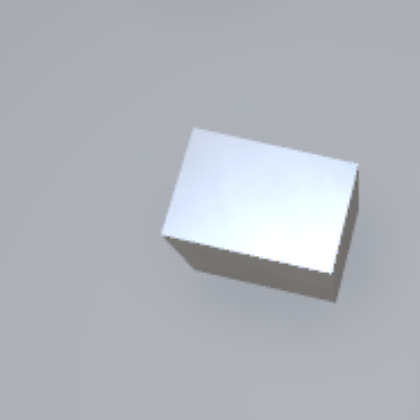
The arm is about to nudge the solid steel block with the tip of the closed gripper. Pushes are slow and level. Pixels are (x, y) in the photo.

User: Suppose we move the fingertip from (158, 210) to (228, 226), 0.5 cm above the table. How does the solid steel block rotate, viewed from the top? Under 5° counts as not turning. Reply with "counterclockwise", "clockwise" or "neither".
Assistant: neither
